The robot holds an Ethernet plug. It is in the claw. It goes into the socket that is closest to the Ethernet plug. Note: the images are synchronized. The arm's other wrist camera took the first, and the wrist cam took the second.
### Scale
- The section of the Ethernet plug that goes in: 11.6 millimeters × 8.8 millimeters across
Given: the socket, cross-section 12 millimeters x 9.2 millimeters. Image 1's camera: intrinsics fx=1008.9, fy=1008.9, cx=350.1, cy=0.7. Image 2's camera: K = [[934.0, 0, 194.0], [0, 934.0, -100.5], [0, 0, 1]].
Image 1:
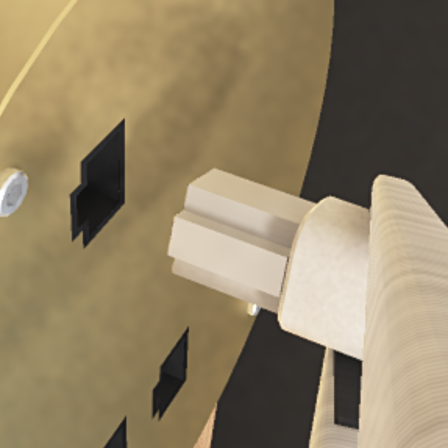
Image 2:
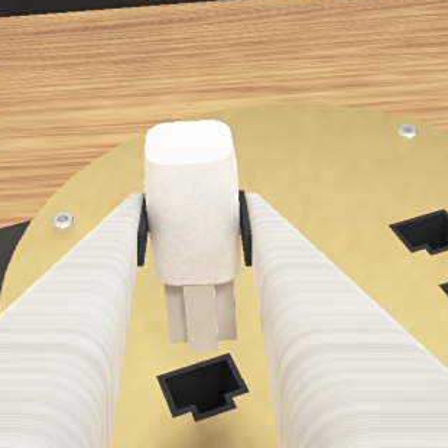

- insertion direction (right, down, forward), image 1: [-0.92, -0.29, 0.26]
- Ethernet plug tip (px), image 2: [203, 327]
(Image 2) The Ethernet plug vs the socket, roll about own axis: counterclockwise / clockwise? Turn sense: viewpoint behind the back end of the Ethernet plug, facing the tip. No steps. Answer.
clockwise
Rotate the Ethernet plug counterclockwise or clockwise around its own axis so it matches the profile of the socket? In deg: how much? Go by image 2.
counterclockwise, 20°
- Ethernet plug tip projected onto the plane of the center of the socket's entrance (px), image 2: [205, 379]
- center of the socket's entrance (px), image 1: [103, 183]
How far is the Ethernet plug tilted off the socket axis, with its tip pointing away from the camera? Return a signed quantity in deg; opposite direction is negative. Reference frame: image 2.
1
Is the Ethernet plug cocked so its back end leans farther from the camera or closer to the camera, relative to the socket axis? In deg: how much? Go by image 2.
closer, 1°
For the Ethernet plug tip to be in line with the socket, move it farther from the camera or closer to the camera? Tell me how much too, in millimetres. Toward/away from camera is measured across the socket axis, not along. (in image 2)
closer, 0.9 mm
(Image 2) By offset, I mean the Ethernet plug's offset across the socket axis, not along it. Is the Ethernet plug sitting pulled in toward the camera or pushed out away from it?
Pushed out away from the camera, 0.9 mm.
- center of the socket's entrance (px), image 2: [202, 384]
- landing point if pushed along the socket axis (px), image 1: [106, 185]
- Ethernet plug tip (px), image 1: [191, 219]
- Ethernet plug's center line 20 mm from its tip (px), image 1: [342, 274]
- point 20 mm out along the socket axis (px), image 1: [247, 240]
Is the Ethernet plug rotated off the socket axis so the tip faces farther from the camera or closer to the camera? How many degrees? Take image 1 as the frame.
farther, 2°
